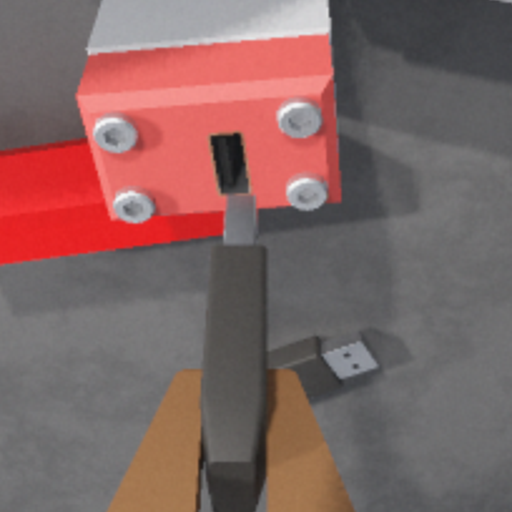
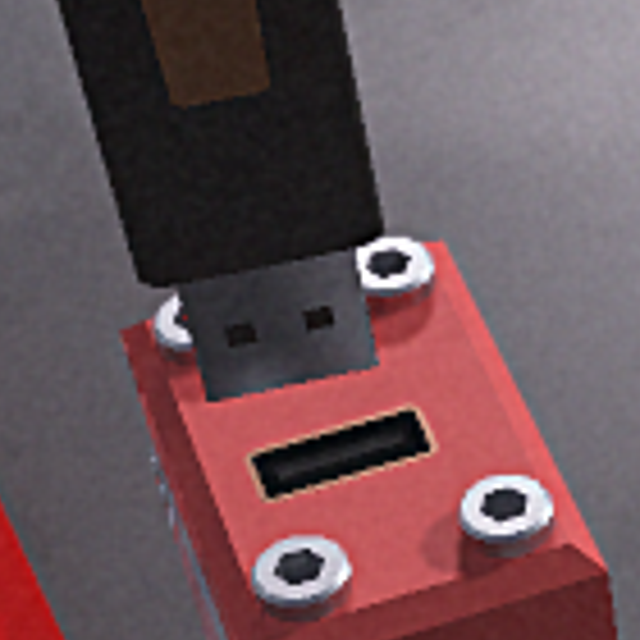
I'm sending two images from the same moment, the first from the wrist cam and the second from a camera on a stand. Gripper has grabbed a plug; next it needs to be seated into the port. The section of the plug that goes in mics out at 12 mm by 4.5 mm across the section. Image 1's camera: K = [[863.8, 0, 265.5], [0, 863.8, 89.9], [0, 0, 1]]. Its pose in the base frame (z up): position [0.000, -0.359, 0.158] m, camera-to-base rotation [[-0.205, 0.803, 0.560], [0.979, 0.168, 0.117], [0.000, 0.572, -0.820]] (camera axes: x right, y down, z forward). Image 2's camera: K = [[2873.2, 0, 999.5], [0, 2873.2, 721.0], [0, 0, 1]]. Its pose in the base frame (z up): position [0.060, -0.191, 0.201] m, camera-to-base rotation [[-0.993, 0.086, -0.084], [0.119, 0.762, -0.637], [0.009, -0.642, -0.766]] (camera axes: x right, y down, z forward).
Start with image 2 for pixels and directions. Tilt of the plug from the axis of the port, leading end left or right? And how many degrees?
0 degrees
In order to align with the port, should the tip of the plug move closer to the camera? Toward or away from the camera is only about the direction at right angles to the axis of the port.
No
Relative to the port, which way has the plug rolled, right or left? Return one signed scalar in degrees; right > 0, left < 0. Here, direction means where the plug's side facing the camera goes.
-6
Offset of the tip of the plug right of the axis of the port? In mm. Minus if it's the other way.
-2.1
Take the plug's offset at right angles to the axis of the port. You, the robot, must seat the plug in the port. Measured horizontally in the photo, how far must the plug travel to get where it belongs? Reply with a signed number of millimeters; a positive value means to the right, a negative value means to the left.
+2.1 mm
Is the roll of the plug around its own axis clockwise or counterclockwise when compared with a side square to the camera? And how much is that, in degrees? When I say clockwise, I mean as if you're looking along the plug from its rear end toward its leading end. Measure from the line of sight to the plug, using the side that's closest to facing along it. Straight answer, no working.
Counterclockwise, 1 degree
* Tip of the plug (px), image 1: (241, 223)
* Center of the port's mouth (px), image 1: (230, 164)
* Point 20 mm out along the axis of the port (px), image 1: (225, 256)
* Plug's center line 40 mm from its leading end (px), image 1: (233, 472)
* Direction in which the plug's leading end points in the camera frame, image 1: [0.00, -0.57, 0.82]
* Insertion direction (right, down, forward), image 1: [0.00, -0.57, 0.82]
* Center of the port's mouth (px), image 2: (341, 453)
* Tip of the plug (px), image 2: (289, 366)
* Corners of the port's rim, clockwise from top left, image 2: (249, 456), (413, 408), (433, 451), (267, 500)
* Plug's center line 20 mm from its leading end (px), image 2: (233, 138)
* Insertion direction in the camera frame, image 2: [-0.01, 0.64, 0.77]
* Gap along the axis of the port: 11.1 mm
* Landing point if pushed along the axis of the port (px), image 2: (317, 479)
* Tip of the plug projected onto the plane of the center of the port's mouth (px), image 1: (243, 175)
